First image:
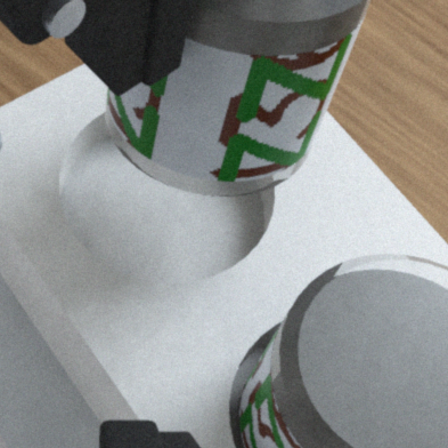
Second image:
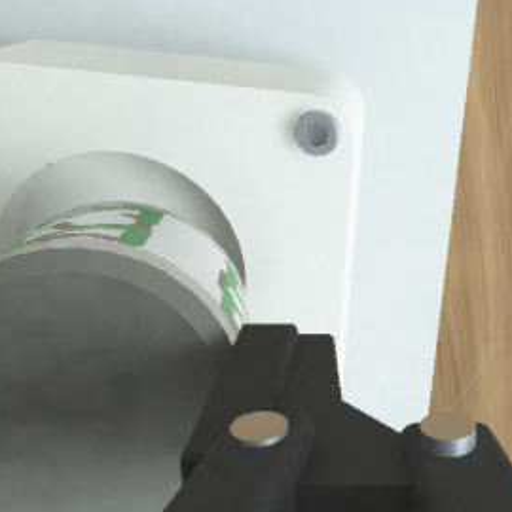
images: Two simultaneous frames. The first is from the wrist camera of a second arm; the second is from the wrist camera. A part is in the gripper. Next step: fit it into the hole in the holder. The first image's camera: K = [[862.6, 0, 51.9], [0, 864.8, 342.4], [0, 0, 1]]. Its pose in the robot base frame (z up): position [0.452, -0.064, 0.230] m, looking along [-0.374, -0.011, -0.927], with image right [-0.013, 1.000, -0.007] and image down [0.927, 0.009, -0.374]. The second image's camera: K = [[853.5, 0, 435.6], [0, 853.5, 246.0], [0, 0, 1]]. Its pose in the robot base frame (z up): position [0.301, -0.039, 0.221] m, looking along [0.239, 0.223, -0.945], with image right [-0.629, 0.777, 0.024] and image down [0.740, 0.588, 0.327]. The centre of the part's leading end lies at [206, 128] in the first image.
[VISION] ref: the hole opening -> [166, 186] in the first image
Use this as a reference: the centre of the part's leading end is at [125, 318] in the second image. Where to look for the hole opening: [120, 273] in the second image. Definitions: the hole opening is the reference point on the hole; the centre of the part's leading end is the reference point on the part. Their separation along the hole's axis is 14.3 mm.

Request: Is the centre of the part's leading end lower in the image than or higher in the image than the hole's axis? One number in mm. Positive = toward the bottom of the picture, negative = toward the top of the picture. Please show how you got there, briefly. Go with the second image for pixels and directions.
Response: Leading end at [125, 318], hole at [120, 273]
Gap along the axis ≈ 14.3 mm
Pushed straight in, it lands at [154, 282]
Its miss has a component of 9.0 px toward the bottom of the picture
Scale that way ≈ 5.99 px/mm
Offset = 9.0 / 5.99 = 1.5 mm
Answer: 1.5
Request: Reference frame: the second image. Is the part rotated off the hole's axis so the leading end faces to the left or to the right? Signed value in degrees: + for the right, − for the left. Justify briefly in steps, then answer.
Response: Leading end at [125, 318]
30 mm back along its center line: [82, 397]
If it were straight, that would be at [36, 431]
The difference has a component of 48.4 px to the right
At about 9.35 px/mm, that's 48.4 / 9.35 = 5.2 mm
Its back end leans asin(5.2 / 30) = 10° that way, so its leading end points to the left
Answer: -10
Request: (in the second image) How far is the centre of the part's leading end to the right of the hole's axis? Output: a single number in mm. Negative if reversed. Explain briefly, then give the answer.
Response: Leading end at [125, 318], hole at [120, 273]
Gap along the axis ≈ 14.3 mm
Pushed straight in, it lands at [154, 282]
Its miss has a component of 33.2 px to the right
Scale that way ≈ 6.42 px/mm
Offset = 33.2 / 6.42 = 5.2 mm
Answer: 5.2
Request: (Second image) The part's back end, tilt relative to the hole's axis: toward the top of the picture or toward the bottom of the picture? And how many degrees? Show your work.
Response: Leading end at [125, 318]
30 mm back along its center line: [82, 397]
If it were straight, that would be at [36, 431]
The difference has a component of 30.6 px toward the top of the picture
At about 8.26 px/mm, that's 30.6 / 8.26 = 3.7 mm
Its back end leans asin(3.7 / 30) = 7° that way, so its leading end points toward the bottom of the picture
Answer: 7° up
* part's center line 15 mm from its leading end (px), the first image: [225, 53]
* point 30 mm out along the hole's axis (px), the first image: [190, 76]
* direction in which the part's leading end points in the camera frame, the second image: [-0.20, -0.20, 0.96]
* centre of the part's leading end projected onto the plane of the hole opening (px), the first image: [193, 176]
